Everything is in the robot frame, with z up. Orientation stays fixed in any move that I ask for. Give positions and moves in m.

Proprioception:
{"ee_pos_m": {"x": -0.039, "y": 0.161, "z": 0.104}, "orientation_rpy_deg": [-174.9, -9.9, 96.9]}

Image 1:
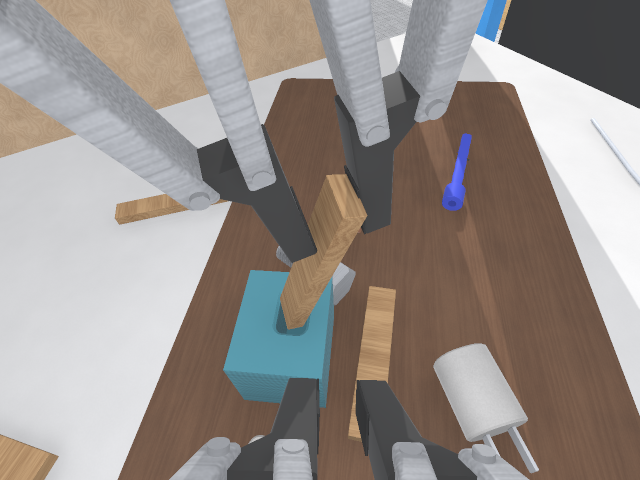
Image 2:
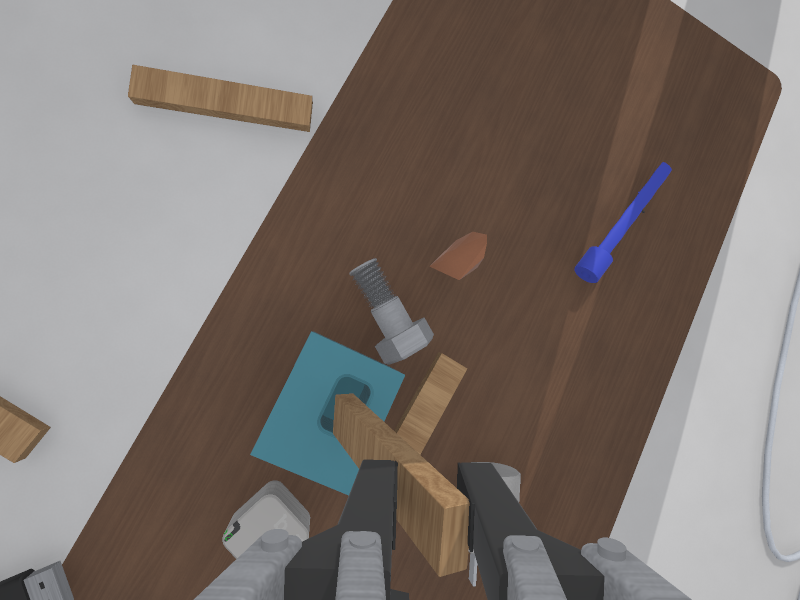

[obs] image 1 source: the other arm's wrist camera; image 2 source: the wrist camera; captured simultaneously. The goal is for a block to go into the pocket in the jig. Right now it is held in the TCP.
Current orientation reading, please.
[-174.9, -9.9, 96.9]
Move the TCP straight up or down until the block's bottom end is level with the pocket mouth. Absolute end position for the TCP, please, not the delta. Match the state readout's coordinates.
{"x": -0.039, "y": 0.161, "z": 0.101}
